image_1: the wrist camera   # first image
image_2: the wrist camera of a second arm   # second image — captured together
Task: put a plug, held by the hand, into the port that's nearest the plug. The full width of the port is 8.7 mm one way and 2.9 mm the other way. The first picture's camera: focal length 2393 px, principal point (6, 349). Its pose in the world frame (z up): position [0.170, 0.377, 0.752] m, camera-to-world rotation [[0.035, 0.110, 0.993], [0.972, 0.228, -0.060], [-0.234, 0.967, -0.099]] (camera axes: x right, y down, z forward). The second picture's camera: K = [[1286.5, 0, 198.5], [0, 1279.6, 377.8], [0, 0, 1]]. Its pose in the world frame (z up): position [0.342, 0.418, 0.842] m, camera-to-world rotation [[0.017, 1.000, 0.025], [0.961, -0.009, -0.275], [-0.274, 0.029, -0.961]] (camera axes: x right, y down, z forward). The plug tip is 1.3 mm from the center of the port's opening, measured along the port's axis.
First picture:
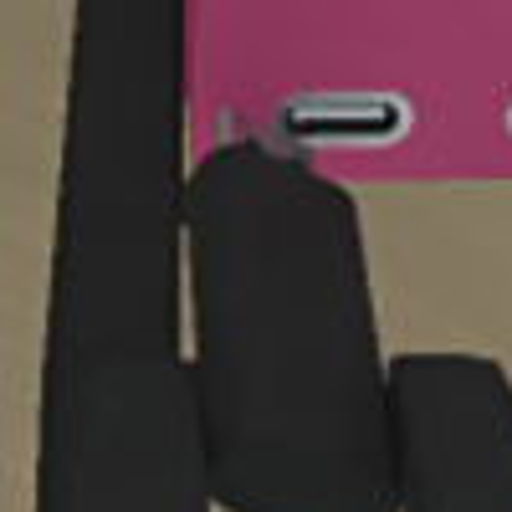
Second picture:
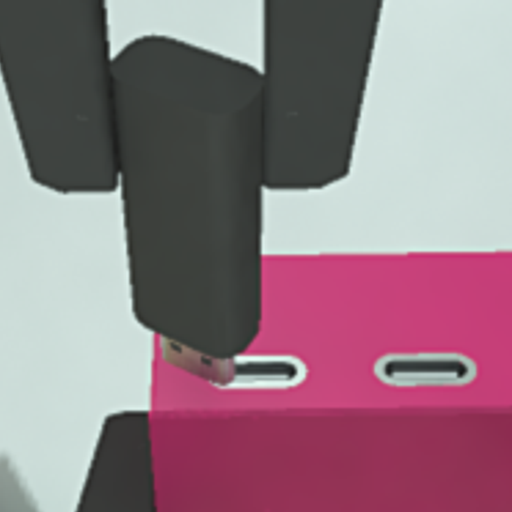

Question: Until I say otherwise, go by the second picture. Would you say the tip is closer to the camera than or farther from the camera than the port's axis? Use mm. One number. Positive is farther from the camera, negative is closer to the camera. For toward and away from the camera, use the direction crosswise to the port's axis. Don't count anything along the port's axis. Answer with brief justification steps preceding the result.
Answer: The second picture: tip at (198, 367), port at (255, 371)
The first picture: tip at (262, 136), port at (341, 119)
Let g be the gap along the axis, d the offset away from the second picture's camera, and s the offset to the right in the second picture
s ≈ -5.9 mm
In the second picture it looks 0.5 mm out along the axis: 0.71 g + 0.7 d + 0.02 s = 0.5
In the first picture it looks 0.1 mm out along the axis: 0.53 g - 0.83 d + 0.17 s = 0.1
Solving: g = 1.3 mm, d = -0.5 mm
Answer: -0.5
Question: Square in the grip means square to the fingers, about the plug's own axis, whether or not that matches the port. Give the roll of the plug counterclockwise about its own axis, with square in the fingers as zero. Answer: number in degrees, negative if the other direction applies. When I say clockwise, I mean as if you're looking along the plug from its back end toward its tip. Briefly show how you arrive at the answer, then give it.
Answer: Across its tip, its midline runs from (164, 352) to (232, 382)
Square in the fingers, that would run from (158, 367) to (238, 366)
So it's rolled about 31° clockwise
Answer: -31
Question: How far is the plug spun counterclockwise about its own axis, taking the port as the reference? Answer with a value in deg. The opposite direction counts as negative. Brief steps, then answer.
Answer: Across its tip, its midline runs from (164, 352) to (232, 382)
Matched to the port, that would run from (158, 367) to (238, 366)
So it's rolled about 31° clockwise
Answer: -31
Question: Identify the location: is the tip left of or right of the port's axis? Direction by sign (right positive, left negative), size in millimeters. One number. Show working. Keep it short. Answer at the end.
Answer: Tip at (198, 367), port at (255, 371)
Gap along the axis ≈ 1.3 mm
Pushed straight in, it lands at (198, 376)
Its miss has a component of 56.9 px left
Scale that way ≈ 9.67 px/mm
Offset = 56.9 / 9.67 = 5.9 mm
Answer: -5.9
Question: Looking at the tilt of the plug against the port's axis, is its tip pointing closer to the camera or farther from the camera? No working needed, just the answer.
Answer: farther
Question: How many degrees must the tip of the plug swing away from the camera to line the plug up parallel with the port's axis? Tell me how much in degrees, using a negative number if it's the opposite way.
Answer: -6
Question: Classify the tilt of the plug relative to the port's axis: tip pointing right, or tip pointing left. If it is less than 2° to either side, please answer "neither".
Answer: neither
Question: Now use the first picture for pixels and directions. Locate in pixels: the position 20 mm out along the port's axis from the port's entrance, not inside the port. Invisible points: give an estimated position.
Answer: (370, 274)
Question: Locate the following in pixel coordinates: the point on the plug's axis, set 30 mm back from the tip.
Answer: (296, 419)
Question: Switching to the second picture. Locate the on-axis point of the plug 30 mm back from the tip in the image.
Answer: (189, 140)
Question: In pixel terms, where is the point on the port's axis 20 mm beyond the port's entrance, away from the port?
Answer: (256, 218)
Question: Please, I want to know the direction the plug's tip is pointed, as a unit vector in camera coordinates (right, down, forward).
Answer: [0.03, 0.64, 0.77]
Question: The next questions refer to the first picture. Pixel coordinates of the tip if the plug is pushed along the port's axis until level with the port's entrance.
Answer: (261, 127)
